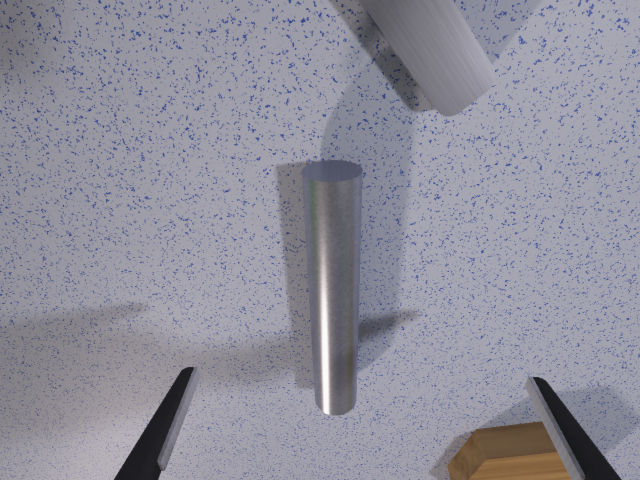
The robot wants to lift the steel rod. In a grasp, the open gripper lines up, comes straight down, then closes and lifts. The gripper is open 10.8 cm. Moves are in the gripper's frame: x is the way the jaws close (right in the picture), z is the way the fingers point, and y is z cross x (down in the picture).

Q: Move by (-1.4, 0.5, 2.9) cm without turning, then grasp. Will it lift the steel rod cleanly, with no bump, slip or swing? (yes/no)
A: no

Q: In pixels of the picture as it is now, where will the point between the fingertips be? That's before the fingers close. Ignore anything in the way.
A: (322, 325)
